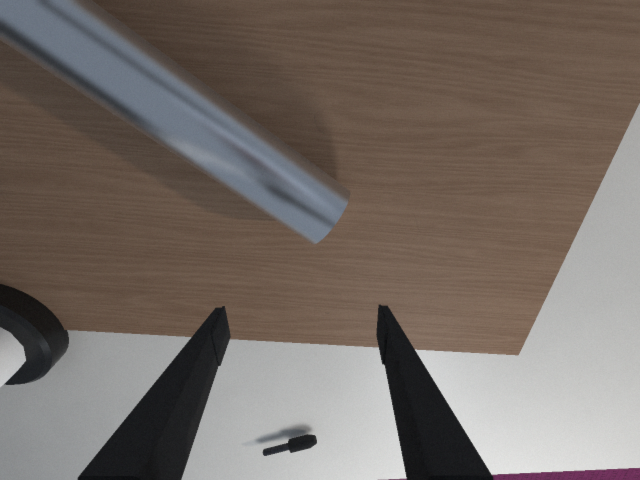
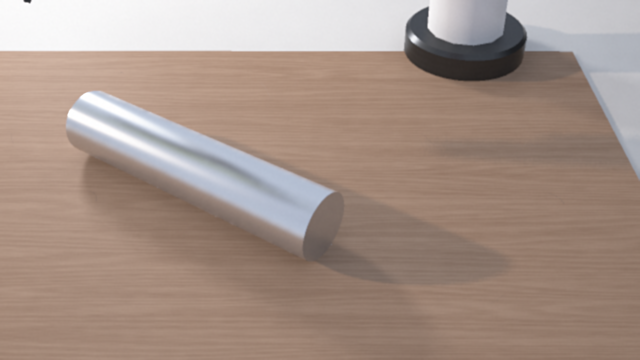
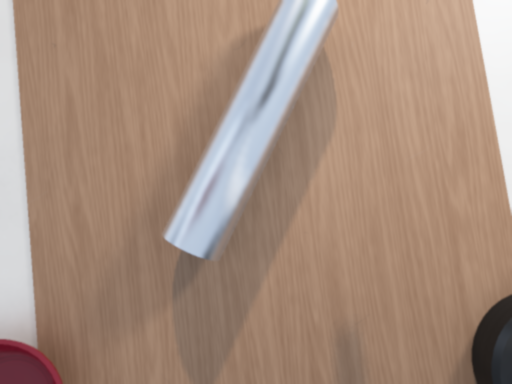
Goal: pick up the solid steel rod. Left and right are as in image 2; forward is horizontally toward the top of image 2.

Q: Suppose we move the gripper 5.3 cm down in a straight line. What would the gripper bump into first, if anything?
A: Nothing
